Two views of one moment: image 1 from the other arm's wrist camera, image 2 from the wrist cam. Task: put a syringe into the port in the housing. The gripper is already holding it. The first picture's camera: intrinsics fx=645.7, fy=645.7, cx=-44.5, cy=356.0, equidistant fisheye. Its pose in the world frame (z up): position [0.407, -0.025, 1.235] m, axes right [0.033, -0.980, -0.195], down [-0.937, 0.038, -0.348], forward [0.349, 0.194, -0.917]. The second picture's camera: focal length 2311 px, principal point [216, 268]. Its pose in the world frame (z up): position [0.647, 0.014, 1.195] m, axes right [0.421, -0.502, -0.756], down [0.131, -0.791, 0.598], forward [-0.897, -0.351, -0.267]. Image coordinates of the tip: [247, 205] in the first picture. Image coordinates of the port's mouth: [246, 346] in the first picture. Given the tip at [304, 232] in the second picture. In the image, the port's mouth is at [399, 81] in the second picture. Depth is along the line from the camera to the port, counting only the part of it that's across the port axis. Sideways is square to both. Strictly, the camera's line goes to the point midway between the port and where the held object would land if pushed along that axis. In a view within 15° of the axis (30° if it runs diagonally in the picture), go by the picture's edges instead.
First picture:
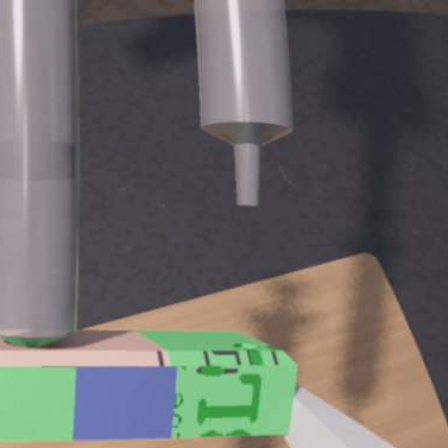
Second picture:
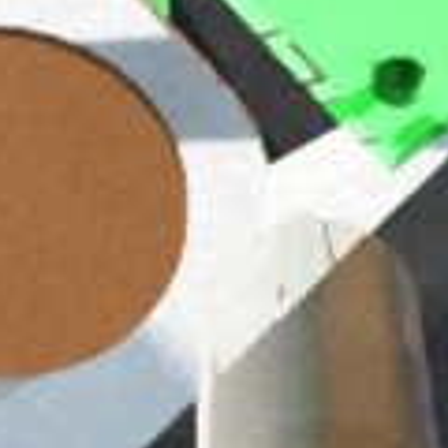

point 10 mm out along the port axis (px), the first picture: [250, 296]
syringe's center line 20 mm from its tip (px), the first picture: [245, 98]
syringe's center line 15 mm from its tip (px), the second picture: [309, 319]
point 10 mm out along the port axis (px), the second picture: [407, 127]
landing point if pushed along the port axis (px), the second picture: [296, 95]
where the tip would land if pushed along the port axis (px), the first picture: [240, 354]
